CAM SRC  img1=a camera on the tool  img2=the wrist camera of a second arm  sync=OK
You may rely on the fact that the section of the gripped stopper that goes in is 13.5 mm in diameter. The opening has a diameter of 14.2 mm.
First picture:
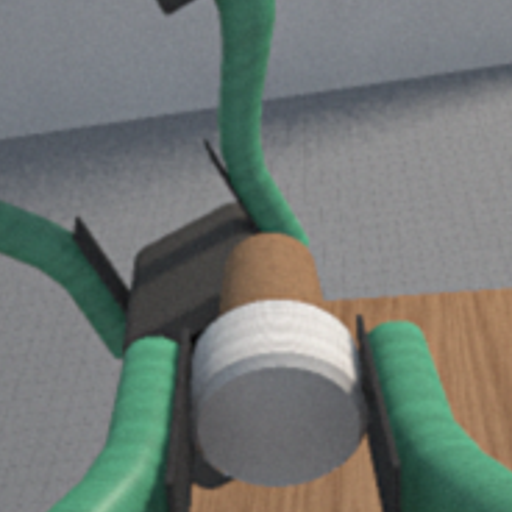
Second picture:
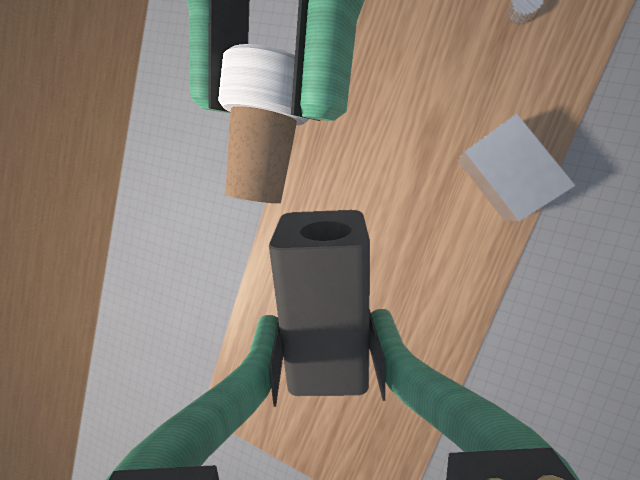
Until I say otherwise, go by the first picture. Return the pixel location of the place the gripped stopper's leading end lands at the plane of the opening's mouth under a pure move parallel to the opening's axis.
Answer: (259, 244)
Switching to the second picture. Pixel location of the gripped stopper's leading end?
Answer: (253, 198)
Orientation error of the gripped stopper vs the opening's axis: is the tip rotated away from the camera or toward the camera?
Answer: Toward
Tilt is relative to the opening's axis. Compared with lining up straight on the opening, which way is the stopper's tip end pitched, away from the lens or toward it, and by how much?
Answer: Toward the lens, 13°
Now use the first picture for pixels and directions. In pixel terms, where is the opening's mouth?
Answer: (215, 373)
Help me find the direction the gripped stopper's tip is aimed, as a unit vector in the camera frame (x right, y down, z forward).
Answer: [-0.03, -0.47, 0.88]
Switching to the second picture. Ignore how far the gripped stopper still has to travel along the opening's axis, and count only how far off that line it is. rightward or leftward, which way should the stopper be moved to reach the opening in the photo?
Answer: rightward
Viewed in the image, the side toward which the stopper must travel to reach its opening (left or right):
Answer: Right
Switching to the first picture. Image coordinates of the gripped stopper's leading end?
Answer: (270, 271)
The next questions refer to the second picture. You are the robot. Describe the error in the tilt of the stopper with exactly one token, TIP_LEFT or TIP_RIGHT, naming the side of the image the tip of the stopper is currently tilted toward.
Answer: TIP_LEFT
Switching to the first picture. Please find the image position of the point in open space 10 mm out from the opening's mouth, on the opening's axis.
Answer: (218, 402)
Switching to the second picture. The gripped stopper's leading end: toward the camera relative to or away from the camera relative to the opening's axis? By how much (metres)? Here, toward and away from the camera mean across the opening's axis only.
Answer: Toward, 0.0122 m
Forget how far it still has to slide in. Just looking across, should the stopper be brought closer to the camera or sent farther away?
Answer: farther away
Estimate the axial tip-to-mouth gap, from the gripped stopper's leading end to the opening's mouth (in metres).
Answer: 0.0140 m
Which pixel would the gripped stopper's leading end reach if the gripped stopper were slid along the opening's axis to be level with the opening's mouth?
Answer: (261, 255)
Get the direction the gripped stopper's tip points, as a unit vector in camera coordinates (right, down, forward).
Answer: [-0.16, 0.97, 0.17]
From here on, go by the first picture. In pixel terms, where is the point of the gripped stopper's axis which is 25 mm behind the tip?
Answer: (278, 407)
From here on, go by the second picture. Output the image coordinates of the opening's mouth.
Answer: (325, 230)
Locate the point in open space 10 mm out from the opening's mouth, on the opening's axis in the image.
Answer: (324, 195)
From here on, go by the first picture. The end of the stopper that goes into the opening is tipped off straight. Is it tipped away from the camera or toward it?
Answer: toward
